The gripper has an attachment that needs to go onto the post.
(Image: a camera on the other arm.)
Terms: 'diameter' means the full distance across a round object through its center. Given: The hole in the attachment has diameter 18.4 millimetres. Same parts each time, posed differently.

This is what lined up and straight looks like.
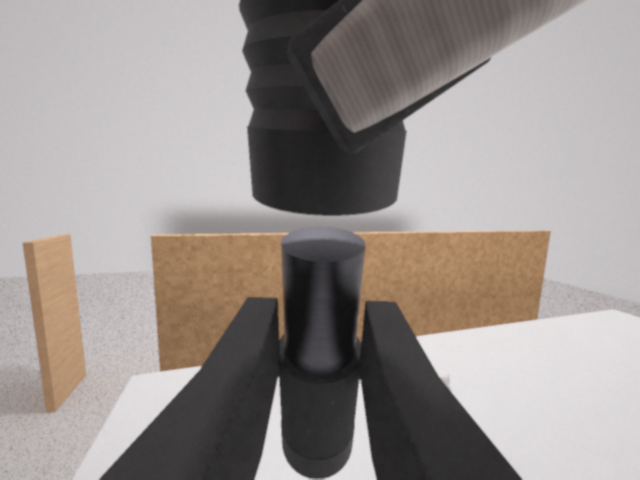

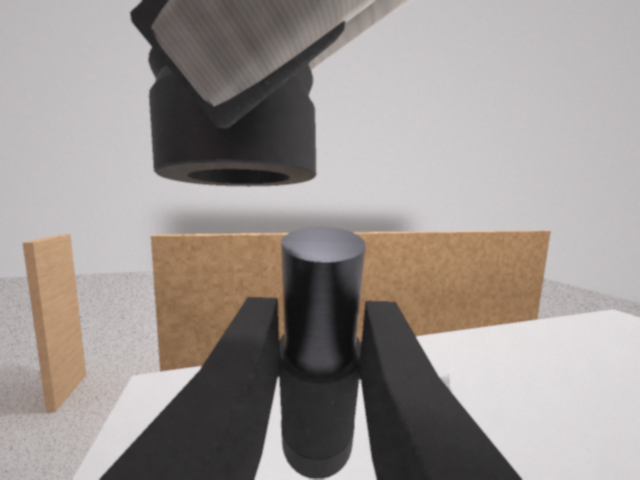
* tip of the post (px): [323, 241]
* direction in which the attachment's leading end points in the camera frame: [0.02, 1.00, 0.08]

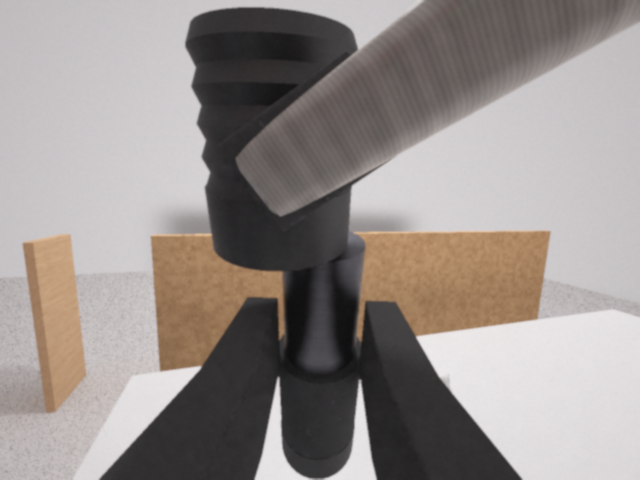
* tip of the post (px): [323, 241]
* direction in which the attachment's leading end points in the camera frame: [-0.02, 0.91, 0.41]

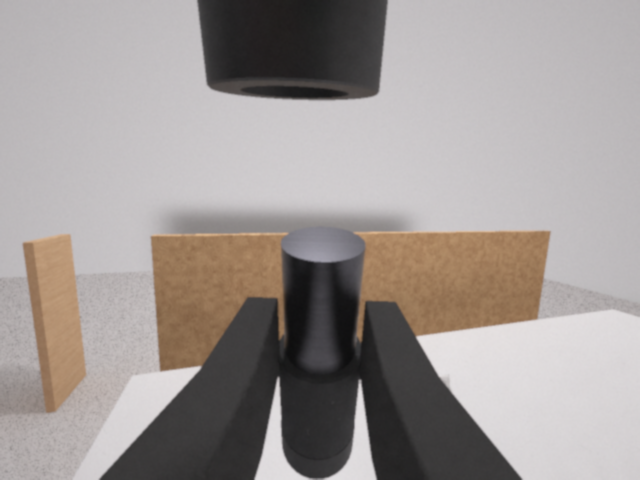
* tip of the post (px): [323, 241]
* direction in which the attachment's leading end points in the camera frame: [-0.03, 0.92, 0.38]

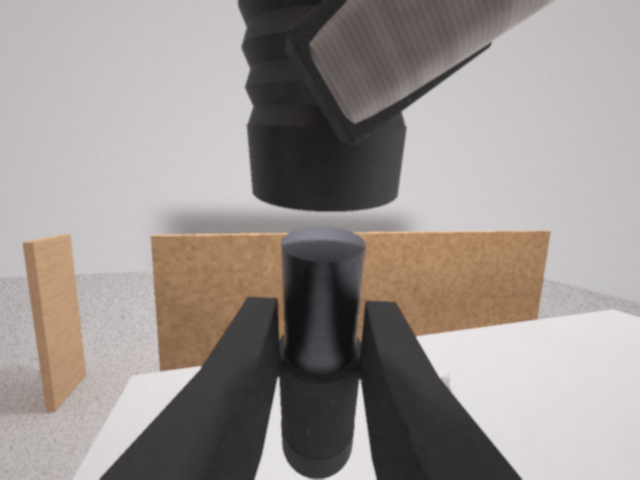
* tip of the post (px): [323, 241]
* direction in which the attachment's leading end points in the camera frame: [-0.02, 0.91, 0.41]

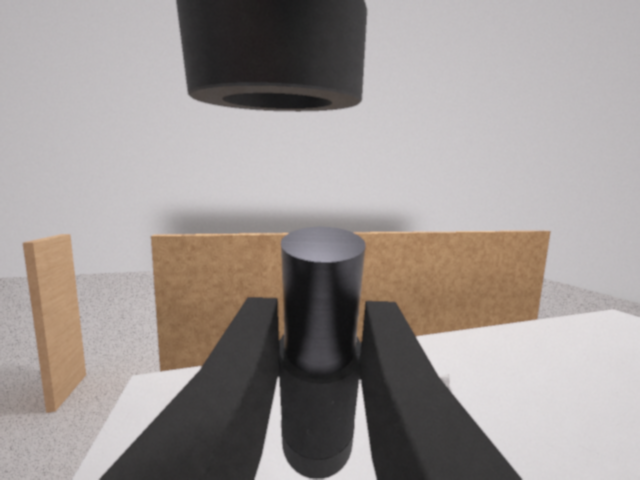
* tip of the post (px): [323, 241]
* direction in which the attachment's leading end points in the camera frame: [-0.02, 0.94, 0.33]

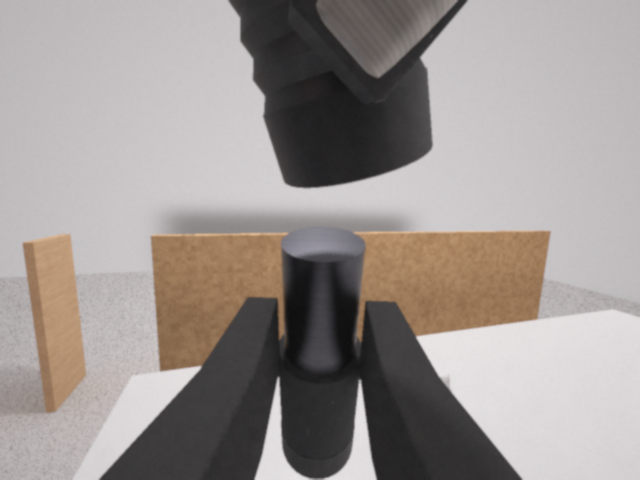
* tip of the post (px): [323, 241]
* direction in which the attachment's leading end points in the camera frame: [0.25, 0.86, 0.44]

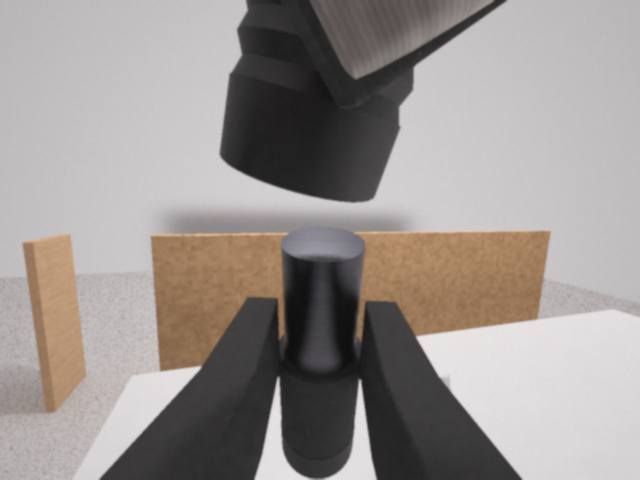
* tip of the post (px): [323, 241]
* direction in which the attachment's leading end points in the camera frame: [-0.27, 0.87, 0.40]
